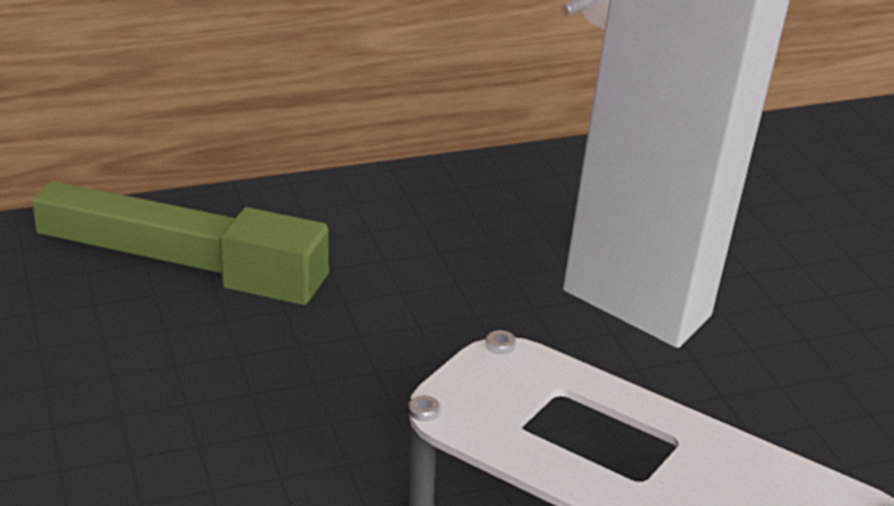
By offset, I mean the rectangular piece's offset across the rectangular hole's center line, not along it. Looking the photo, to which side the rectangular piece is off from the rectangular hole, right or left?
Right
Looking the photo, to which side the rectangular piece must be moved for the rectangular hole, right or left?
Left
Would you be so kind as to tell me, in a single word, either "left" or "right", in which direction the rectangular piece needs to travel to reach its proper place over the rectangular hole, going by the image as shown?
left
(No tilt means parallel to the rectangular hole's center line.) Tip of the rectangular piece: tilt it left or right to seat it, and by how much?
Right by 3°
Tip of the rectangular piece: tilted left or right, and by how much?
Left by 3°
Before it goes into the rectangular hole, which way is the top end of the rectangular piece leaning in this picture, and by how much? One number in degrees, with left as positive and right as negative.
-3°
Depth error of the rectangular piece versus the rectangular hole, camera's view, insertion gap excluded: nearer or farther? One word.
farther
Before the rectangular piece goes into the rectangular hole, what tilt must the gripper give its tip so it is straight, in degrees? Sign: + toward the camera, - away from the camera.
+5°
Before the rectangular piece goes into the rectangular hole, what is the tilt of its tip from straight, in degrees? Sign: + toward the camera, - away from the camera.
-5°
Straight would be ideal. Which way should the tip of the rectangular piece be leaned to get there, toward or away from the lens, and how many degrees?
Toward the lens, 5°
